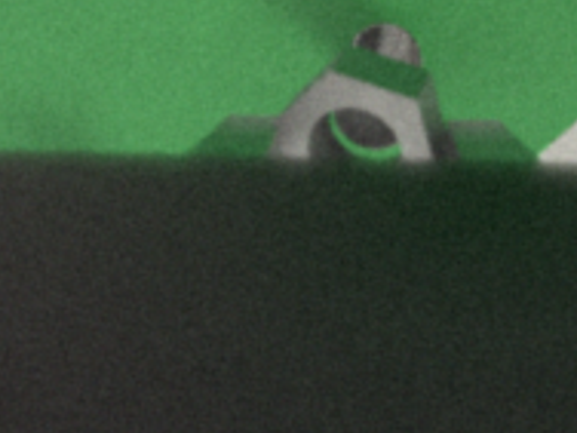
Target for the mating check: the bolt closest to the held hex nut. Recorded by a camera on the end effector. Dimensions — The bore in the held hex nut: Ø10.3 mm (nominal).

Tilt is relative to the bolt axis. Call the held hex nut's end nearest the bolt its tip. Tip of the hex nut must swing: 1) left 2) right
1
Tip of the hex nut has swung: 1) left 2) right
2
